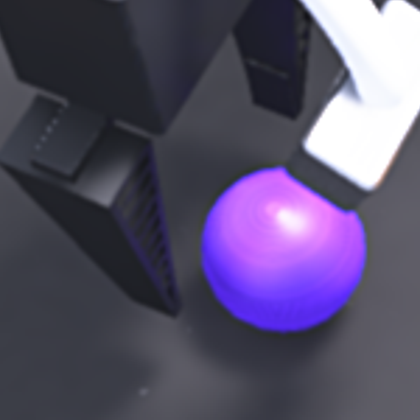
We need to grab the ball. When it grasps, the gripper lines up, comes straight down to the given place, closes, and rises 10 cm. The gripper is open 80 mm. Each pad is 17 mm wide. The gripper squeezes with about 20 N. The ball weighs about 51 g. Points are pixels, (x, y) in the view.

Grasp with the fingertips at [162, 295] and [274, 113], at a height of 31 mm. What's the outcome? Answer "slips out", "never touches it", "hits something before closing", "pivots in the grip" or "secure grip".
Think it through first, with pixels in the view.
Way in: clear.
The fingers overlap it by 16 mm from their tips.
They meet a corner or a slope.
That's too steep for friction to hold.
Answer: slips out
